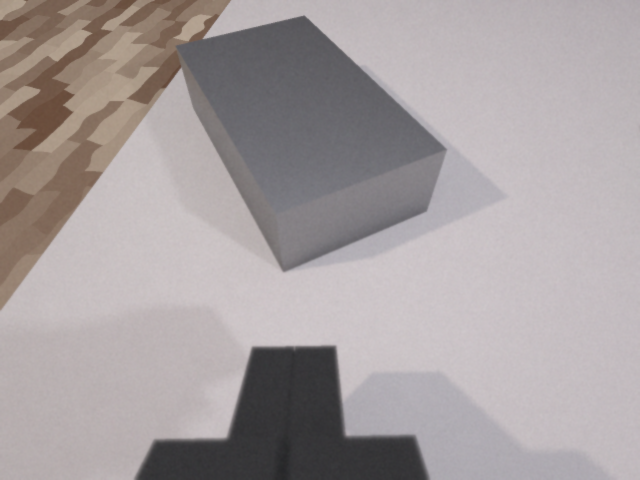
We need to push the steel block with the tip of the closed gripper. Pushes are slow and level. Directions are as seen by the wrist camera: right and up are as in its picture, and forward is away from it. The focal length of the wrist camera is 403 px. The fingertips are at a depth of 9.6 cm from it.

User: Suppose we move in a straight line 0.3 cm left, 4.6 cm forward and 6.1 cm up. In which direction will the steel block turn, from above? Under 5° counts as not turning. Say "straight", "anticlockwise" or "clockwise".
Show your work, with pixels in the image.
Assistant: The push goes from (295, 374) to (293, 158).
In the image, it goes mostly up.
The center of mass is at (295, 124). Projected to the push's height, it's at (294, 105).
The push's line passes through the center of mass.
Pushing up, through the center of mass, slides it with almost no turn.
Answer: straight

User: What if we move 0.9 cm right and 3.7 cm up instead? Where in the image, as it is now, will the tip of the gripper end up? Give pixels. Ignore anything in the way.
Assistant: (331, 218)
